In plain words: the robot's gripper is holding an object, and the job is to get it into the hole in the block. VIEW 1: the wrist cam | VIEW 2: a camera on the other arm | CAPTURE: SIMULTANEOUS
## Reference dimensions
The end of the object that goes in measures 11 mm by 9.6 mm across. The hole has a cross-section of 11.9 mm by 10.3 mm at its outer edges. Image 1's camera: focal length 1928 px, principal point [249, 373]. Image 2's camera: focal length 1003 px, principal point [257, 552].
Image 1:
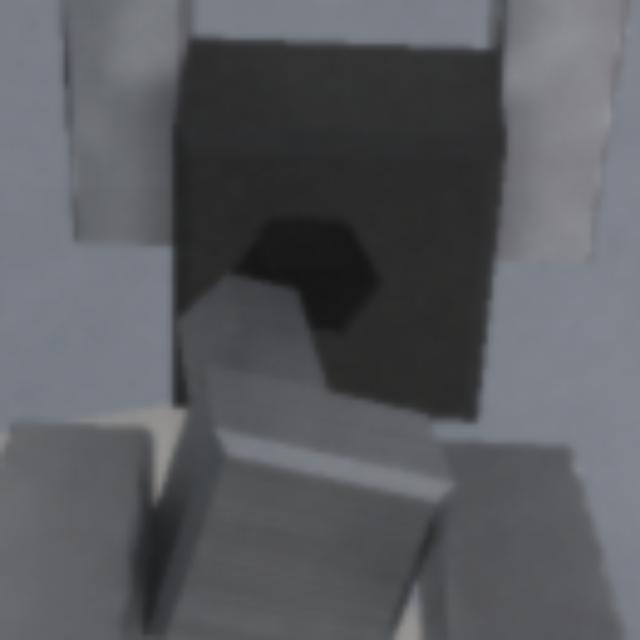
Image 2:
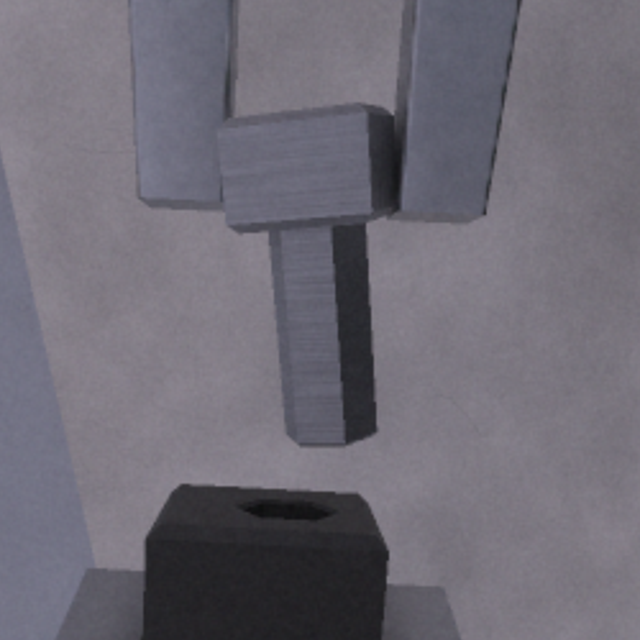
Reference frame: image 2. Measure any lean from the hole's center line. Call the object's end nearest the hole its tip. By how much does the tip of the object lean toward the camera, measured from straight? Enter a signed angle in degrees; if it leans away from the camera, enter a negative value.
-7°
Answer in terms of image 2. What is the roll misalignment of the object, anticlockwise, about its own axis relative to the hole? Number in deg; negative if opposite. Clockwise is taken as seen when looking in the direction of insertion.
-16
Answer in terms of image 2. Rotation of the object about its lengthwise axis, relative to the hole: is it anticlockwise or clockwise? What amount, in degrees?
Clockwise, 16°
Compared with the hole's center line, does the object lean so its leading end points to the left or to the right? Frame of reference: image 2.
Right
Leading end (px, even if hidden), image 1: [243, 334]
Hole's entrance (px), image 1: [305, 278]
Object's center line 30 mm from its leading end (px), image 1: [289, 529]
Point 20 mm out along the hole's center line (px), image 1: [300, 413]
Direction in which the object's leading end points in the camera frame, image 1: [-0.10, -0.43, 0.90]
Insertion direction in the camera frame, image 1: [0.04, -0.53, 0.85]
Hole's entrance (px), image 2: [287, 509]
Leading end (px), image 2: [331, 437]
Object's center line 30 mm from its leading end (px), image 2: [312, 164]
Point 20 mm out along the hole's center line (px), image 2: [297, 338]
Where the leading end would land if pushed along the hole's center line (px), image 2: [326, 510]
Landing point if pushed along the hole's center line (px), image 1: [248, 278]
